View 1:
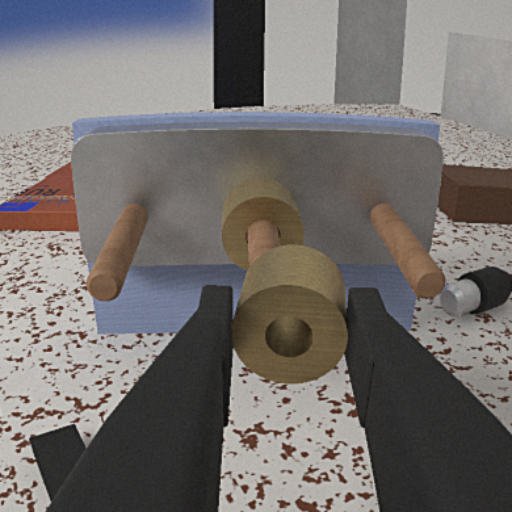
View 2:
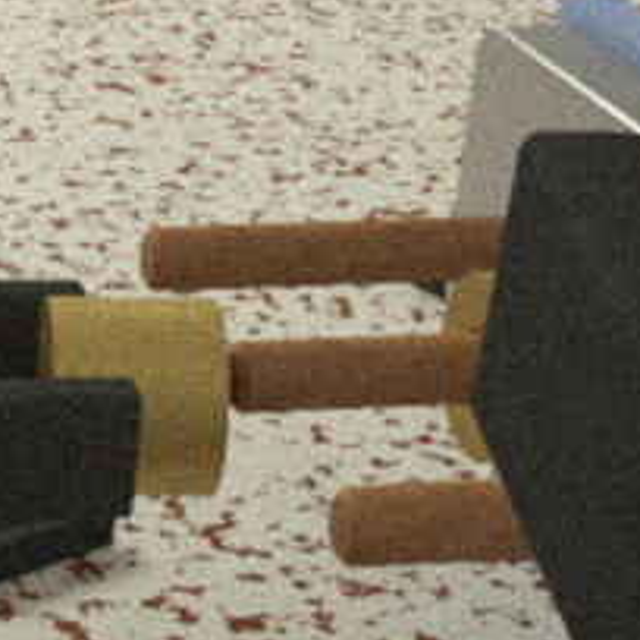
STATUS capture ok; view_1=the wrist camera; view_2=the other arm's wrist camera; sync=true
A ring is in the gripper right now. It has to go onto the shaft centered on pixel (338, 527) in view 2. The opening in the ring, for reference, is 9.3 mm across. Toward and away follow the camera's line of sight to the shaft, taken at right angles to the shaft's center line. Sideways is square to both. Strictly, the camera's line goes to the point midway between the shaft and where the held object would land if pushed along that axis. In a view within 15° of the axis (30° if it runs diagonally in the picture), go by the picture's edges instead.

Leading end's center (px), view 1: (294, 291)
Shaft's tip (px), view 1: (430, 285)
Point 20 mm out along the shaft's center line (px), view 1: (458, 328)
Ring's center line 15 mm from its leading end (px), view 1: (290, 326)
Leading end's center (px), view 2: (213, 397)
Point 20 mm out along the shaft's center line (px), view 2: (147, 536)
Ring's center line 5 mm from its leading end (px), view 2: (169, 397)
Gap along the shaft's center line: 4 mm
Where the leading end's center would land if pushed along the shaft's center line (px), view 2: (244, 396)
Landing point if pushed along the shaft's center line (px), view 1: (292, 284)
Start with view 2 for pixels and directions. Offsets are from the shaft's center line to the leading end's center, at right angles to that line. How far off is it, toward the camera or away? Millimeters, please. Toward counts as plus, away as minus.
-29 mm
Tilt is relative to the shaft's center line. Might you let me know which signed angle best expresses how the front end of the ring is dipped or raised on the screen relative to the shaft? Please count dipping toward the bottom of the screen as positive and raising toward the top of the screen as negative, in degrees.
+3°
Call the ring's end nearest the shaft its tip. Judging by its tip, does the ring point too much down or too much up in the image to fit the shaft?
down
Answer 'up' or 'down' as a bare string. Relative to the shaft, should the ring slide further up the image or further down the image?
down
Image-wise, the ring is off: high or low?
High
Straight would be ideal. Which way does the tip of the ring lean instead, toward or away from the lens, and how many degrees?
Toward the lens, 8°
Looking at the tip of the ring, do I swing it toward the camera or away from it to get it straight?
Away
